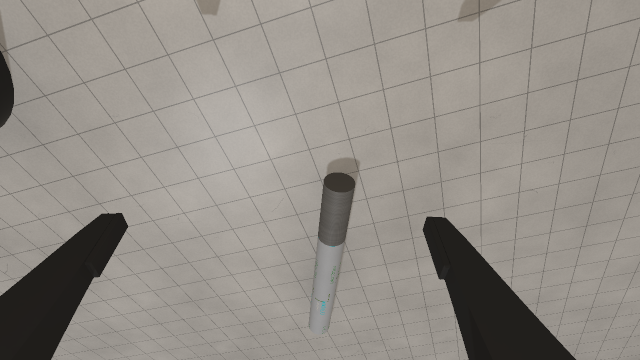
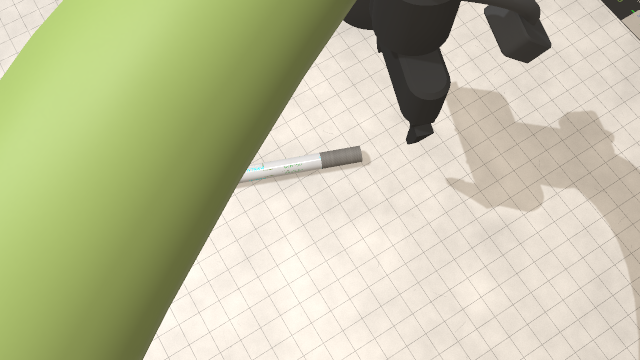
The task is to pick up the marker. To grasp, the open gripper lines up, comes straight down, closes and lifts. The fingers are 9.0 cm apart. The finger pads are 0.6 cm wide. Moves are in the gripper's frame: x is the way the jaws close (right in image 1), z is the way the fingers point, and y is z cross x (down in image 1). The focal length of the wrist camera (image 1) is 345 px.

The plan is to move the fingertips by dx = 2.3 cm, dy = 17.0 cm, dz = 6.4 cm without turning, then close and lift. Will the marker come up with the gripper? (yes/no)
yes

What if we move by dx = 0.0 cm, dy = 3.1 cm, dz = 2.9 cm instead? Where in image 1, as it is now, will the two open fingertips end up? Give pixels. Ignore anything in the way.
(178, 221) and (391, 224)

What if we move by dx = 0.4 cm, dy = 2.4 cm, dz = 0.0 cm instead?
(159, 268) and (420, 270)
